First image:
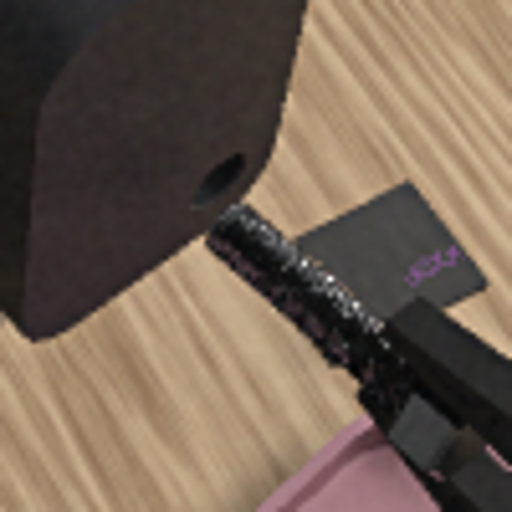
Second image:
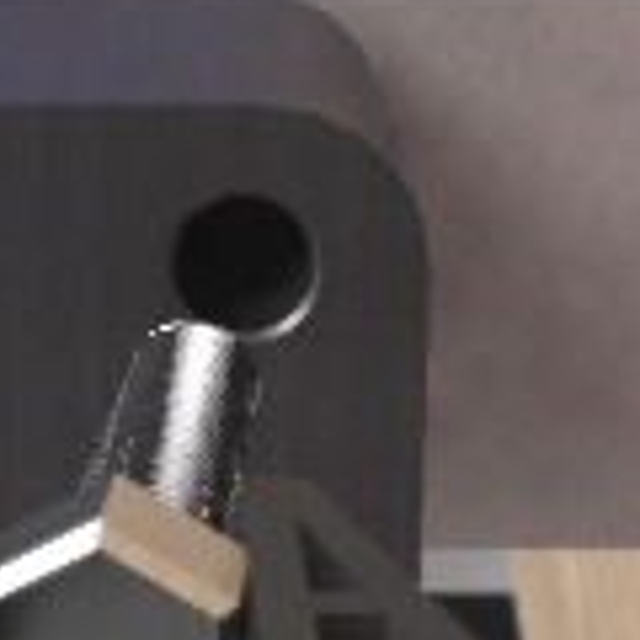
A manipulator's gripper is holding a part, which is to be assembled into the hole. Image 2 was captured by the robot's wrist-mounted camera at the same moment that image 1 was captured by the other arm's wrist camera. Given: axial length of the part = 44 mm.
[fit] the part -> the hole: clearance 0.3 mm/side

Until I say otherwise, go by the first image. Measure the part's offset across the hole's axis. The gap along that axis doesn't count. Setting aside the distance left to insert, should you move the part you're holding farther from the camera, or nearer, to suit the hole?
Farther
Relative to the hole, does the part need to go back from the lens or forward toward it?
Back from the lens, 5 mm.
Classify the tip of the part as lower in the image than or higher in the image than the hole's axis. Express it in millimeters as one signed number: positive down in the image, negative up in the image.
+3
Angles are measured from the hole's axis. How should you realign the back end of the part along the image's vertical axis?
Tilt it down
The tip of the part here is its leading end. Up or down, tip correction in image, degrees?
Up 2.7°
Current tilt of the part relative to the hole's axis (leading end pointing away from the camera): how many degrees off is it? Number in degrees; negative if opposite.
+5.2
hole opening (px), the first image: (219, 182)
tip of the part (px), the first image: (226, 225)
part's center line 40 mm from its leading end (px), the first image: (449, 421)
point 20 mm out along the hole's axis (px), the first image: (323, 284)
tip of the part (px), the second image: (193, 382)
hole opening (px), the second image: (243, 267)
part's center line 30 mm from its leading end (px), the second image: (133, 567)
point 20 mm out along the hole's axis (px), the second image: (250, 366)
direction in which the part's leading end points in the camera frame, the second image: [0.13, -0.30, 0.95]
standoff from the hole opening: 7 mm
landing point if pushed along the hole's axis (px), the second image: (193, 349)
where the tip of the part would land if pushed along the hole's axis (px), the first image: (191, 190)
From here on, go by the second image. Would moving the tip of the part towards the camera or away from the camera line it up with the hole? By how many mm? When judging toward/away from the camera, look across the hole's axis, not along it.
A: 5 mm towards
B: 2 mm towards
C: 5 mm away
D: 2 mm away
A
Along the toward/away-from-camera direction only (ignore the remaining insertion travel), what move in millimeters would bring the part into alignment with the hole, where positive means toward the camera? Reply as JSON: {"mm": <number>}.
{"mm": 5}
